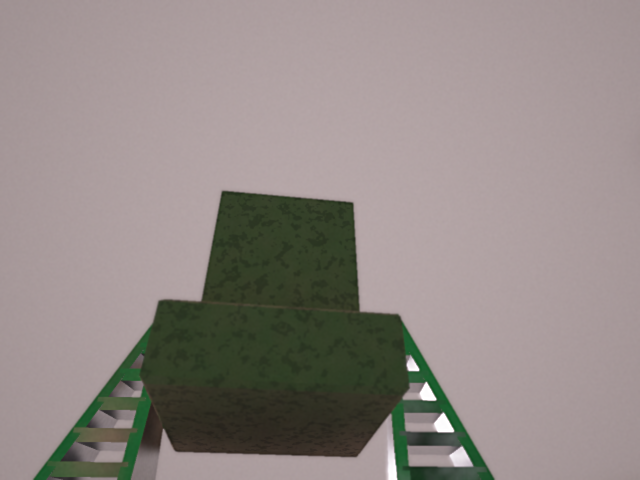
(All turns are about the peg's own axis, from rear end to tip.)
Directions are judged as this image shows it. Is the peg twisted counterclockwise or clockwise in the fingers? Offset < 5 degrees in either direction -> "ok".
Clockwise
